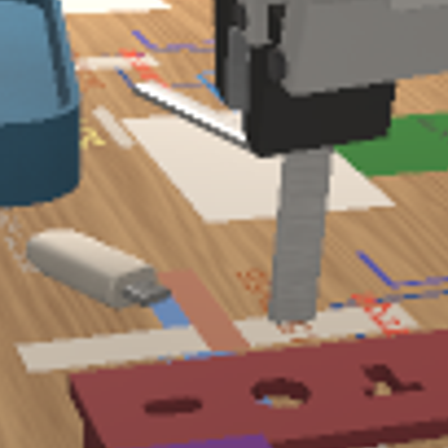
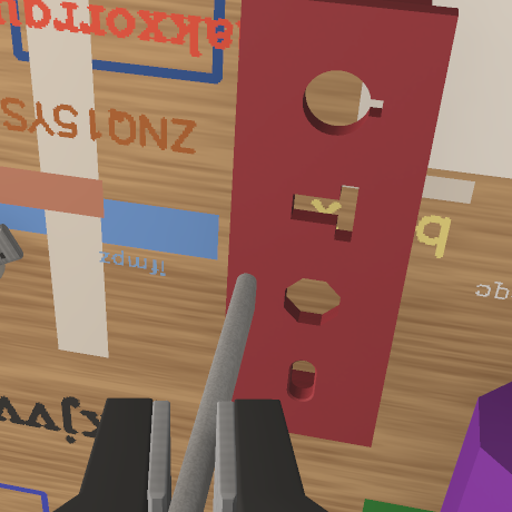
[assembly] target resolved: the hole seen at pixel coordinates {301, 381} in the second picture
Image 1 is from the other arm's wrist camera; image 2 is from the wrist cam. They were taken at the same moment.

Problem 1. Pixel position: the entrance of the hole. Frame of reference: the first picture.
(173, 406)
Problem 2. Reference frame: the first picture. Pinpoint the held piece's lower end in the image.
(291, 319)
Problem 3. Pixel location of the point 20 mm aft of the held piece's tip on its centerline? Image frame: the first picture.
(301, 215)
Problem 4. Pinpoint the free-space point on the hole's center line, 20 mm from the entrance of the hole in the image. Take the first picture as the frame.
(176, 297)
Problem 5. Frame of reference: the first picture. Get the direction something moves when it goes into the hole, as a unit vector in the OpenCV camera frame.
[-0.03, 0.94, 0.35]
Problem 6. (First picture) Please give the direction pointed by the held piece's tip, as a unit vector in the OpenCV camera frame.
[-0.07, 0.92, 0.37]
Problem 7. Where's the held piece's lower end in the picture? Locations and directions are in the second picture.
(246, 293)
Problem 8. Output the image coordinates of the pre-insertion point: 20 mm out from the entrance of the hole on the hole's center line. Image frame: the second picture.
(286, 454)
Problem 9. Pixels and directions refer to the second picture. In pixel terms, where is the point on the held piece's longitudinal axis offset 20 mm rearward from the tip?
(226, 365)
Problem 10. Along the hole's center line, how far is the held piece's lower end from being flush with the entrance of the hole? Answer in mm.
8.1 mm
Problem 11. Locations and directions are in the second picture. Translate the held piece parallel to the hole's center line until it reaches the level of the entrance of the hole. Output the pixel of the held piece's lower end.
(254, 268)
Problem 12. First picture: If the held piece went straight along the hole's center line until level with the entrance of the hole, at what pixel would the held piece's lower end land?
(289, 360)
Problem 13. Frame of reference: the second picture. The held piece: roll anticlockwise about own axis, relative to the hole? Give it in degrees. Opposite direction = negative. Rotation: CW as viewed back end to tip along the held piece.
0
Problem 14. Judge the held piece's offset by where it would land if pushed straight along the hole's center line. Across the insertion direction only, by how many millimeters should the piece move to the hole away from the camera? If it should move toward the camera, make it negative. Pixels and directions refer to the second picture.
+23.2 mm
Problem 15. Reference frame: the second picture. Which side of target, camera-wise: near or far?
Near.
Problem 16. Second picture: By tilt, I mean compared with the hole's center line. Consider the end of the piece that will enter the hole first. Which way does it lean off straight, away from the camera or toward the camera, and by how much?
Away from the camera, 2°
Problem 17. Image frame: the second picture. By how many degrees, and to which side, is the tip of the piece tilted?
2° to the left
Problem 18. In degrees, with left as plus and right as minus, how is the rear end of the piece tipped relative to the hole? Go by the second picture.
-2°
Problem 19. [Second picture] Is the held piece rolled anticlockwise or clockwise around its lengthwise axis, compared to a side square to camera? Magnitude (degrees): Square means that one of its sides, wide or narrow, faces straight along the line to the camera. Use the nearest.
9 degrees anticlockwise
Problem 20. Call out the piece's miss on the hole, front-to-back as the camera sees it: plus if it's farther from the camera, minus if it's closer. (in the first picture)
+18.7 mm
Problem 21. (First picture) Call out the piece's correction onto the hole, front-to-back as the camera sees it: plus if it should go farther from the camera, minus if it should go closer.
-18.7 mm
